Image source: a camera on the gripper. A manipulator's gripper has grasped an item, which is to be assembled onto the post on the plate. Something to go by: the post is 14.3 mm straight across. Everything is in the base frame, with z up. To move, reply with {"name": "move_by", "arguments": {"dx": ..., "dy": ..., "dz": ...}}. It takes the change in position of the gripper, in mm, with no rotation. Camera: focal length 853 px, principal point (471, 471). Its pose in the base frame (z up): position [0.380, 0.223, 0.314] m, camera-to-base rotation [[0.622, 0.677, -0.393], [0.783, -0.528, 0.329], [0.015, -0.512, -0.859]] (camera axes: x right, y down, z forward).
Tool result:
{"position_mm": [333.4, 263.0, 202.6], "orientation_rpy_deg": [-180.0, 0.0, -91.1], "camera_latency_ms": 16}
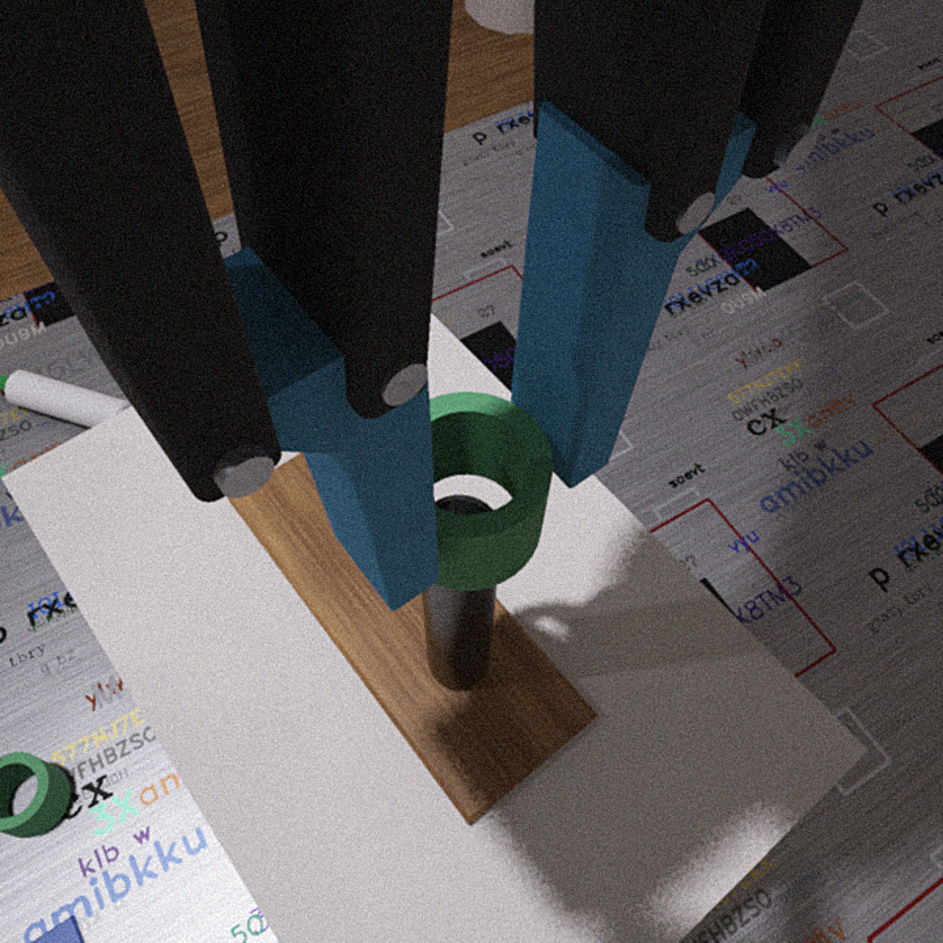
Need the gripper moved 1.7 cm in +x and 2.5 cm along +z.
{"name": "move_by", "arguments": {"dx": 17.0, "dy": 0.0, "dz": 25.0}}

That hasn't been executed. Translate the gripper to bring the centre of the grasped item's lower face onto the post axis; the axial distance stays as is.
{"name": "move_by", "arguments": {"dx": -0.6, "dy": -0.9, "dz": 0.0}}
